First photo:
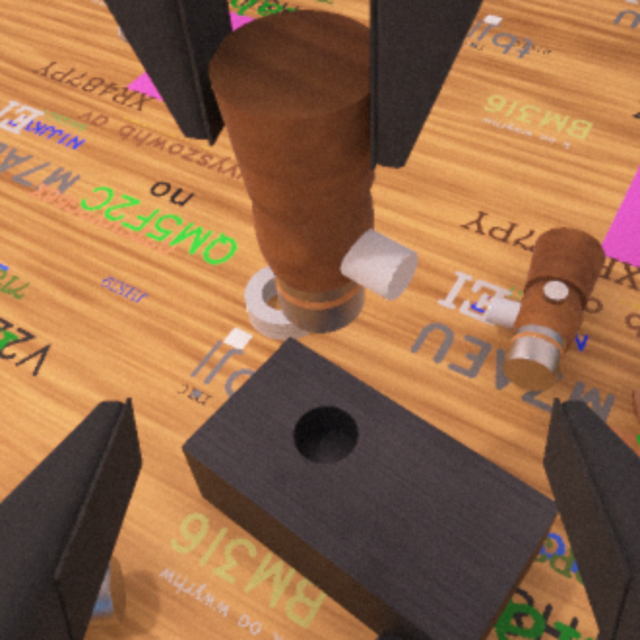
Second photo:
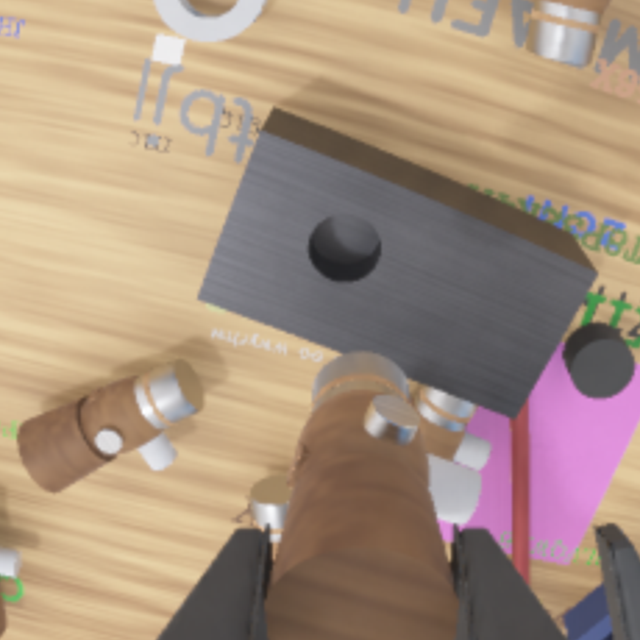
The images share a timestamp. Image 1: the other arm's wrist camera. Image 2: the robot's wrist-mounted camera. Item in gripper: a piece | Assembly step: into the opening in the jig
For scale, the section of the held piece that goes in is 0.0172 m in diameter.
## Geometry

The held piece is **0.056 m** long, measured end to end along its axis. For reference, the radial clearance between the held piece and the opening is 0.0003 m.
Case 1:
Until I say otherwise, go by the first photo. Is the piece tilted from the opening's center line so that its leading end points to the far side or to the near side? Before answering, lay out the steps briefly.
If it were straight, the piece would be seen about 39° from end-on
It's seen about 37° from end-on
Its back end leans 39 - 37 = 2° to the near side, so its leading end points to the far side
Answer: Far side
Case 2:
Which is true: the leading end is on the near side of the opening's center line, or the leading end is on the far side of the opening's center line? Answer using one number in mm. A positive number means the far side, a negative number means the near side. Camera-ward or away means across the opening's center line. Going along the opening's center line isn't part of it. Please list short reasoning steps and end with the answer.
The first photo: leading end at [322, 299], opening at [325, 434]
The second photo: leading end at [360, 391], opening at [344, 248]
Let g be the gap along the axis, d the offset away from the first photo's camera, and s the offset to the right in the first photo
s ≈ 2.2 mm
In the first photo it looks 26.4 mm out along the axis: 0.49 g + 0.87 d - 0.01 s = 26.4
In the second photo it looks 25.0 mm out along the axis: 0.33 g - 0.87 d - 0.38 s = 25.0
Solving: g = 63.7 mm, d = -5.5 mm
Answer: -5.5
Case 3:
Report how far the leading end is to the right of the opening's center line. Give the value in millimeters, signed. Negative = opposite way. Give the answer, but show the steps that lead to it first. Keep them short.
Leading end at [322, 299], opening at [325, 434]
Gap along the axis ≈ 64.0 mm
Pushed straight in, it lands at [335, 450]
Its miss has a component of 8.3 px right
Scale that way ≈ 3.72 px/mm
Offset = 8.3 / 3.72 = 2.2 mm
Answer: 2.2
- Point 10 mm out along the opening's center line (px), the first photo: [323, 415]
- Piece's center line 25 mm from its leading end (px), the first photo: [313, 213]
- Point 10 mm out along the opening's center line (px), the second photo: [343, 263]
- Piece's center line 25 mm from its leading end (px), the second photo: [361, 476]
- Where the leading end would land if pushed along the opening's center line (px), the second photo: [361, 265]
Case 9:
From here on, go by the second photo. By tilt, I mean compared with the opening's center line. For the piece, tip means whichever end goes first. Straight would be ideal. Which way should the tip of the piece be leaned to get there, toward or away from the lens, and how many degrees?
Away from the lens, 2°
